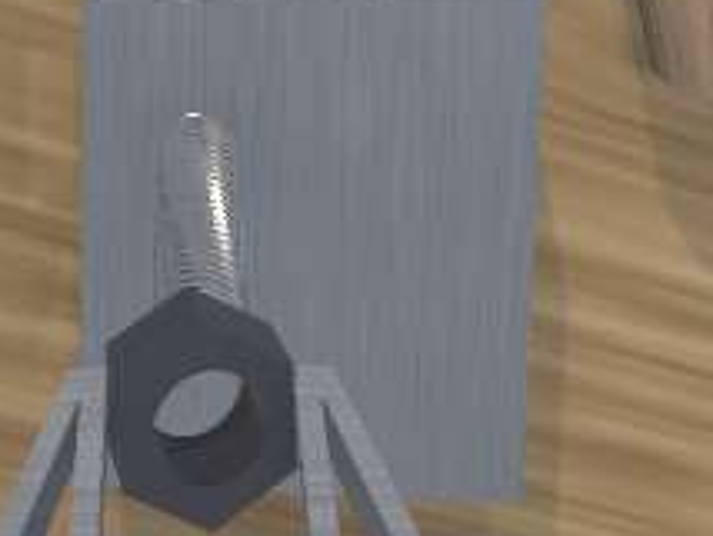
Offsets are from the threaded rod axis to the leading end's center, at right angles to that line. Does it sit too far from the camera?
No.

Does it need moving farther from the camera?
Yes.

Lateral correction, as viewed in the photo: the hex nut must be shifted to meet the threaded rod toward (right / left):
Right

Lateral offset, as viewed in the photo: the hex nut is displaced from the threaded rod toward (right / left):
Left

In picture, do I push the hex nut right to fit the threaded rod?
Yes

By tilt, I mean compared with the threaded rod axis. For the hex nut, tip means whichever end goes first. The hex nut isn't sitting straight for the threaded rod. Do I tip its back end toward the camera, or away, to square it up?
Away

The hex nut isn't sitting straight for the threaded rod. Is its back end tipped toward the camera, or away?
Toward

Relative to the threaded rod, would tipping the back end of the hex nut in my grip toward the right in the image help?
No

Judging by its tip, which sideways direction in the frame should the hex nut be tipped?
Right

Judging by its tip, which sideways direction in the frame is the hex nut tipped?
Left
